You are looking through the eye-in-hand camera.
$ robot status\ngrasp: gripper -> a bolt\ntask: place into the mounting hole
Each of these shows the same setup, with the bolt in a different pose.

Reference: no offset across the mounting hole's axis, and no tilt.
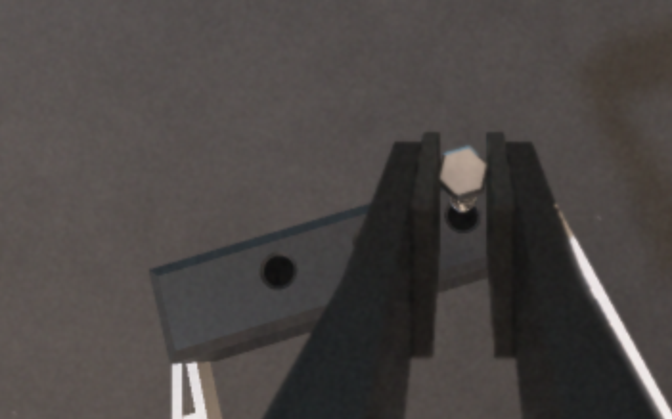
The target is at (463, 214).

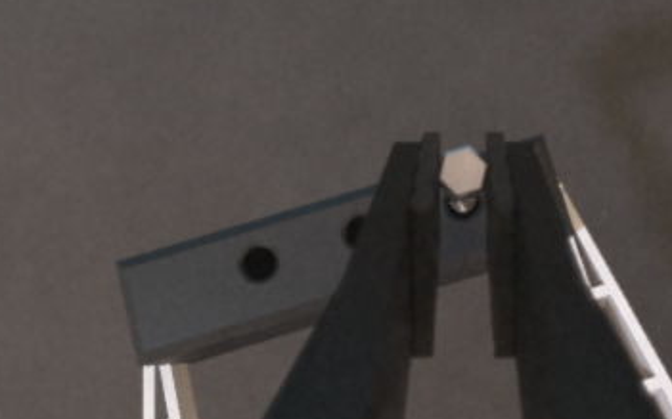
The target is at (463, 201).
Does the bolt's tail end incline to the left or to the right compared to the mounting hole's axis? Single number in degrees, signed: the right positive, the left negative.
0

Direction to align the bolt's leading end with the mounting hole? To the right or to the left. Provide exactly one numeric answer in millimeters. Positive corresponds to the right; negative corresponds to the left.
0.0
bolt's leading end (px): (463, 199)
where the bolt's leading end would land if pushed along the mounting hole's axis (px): (463, 201)

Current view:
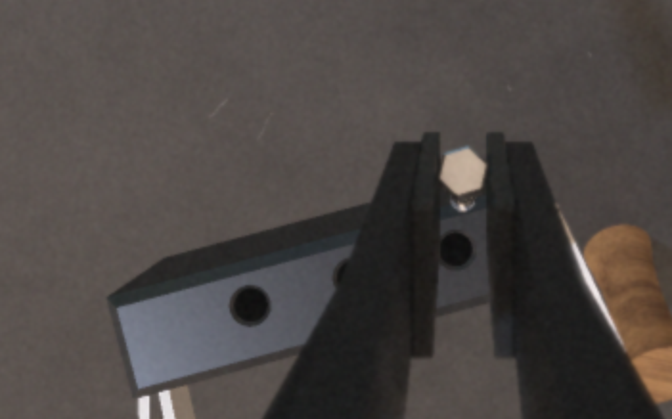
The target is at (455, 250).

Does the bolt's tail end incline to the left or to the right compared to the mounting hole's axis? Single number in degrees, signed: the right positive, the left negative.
-1

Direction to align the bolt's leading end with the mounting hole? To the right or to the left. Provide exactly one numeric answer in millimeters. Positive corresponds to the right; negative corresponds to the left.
-1.1
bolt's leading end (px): (463, 199)
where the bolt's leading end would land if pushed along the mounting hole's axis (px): (463, 198)

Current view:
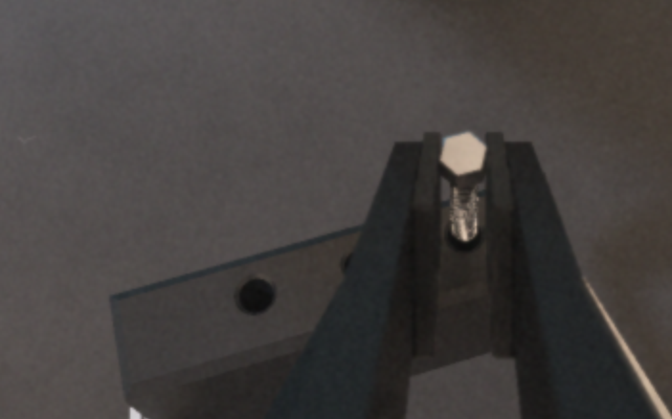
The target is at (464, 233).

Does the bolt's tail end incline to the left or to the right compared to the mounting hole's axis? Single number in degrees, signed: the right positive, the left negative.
0

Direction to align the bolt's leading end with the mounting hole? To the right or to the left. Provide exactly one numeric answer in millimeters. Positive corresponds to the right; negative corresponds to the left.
0.0
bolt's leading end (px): (464, 229)
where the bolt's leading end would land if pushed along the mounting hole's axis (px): (464, 233)

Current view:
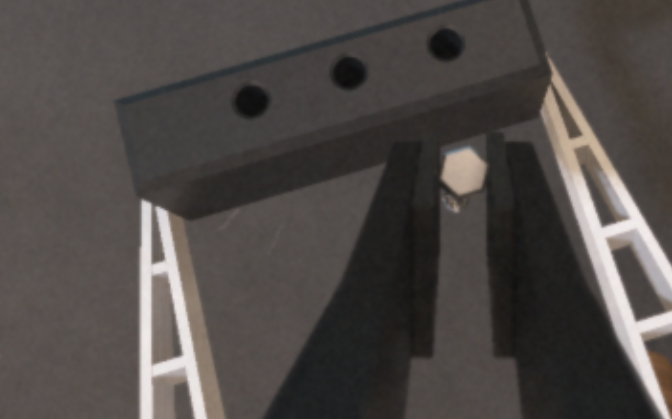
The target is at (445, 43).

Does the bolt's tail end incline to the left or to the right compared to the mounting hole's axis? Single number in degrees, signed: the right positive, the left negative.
2

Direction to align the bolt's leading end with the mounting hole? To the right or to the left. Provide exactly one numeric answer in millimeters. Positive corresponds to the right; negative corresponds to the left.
-1.7
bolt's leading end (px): (455, 199)
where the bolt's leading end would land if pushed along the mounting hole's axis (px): (456, 202)

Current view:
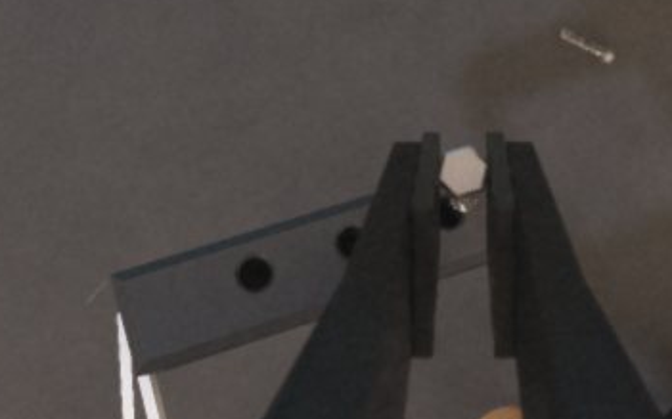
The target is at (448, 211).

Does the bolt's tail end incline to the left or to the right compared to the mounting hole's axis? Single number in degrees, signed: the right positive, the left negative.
-10

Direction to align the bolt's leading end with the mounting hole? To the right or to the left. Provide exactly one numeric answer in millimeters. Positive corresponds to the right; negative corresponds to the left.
0.0
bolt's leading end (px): (463, 199)
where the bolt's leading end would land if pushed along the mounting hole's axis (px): (448, 211)

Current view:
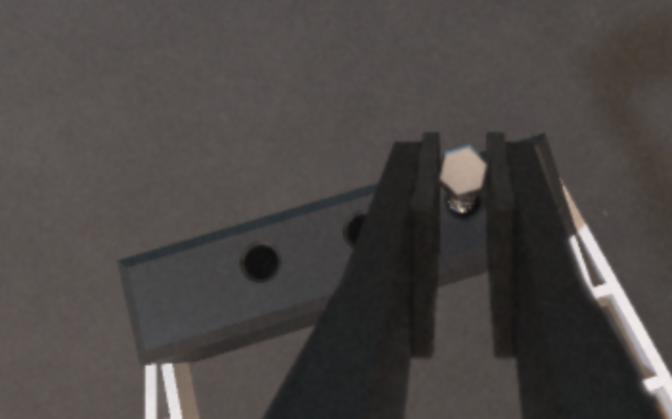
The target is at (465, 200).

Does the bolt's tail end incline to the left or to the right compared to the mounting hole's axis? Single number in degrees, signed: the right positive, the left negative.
1

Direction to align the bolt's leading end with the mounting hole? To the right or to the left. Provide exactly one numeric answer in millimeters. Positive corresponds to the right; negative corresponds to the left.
0.6
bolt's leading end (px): (461, 199)
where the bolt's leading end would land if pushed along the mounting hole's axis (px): (461, 201)

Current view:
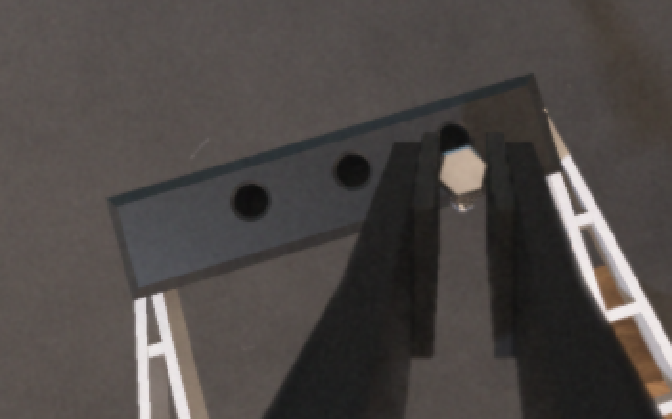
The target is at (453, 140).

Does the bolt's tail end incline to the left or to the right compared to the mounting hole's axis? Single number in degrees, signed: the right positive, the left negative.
-2

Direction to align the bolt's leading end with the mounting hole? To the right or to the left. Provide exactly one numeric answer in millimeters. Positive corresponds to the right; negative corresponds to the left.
-1.4
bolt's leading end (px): (463, 199)
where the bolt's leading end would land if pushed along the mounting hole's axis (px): (462, 199)
